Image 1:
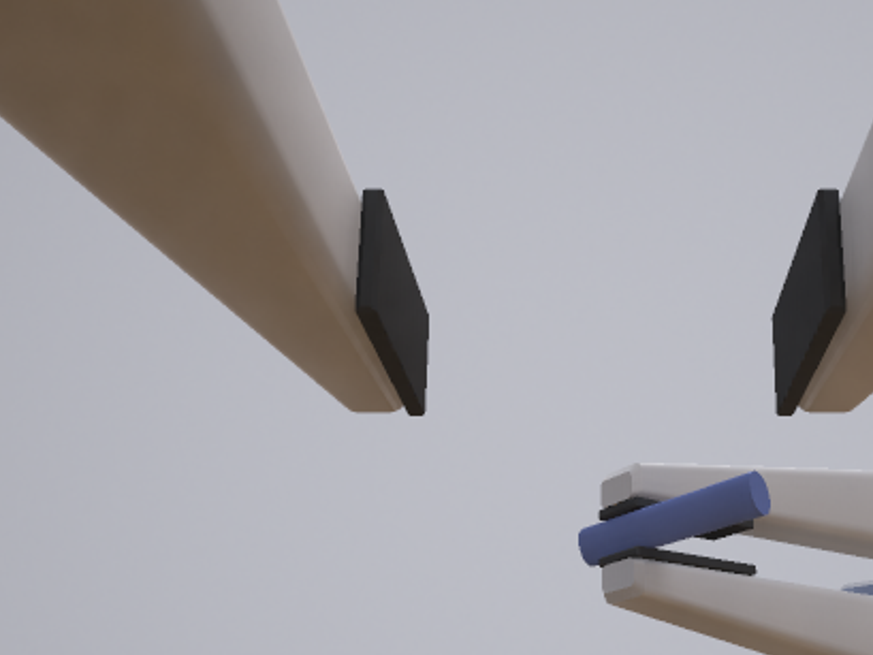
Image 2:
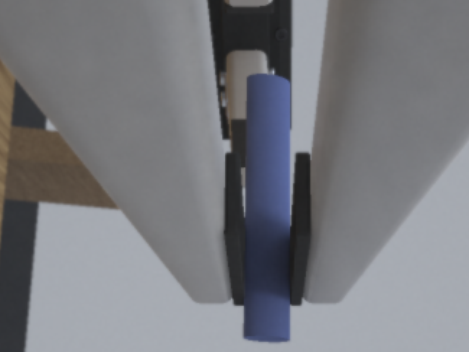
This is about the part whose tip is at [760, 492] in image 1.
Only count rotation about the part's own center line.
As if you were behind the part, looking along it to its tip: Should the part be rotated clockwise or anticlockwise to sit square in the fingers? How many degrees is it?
17° anticlockwise

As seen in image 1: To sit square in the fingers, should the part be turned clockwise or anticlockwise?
Clockwise

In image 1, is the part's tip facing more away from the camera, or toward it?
Toward

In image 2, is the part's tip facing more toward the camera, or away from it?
Away
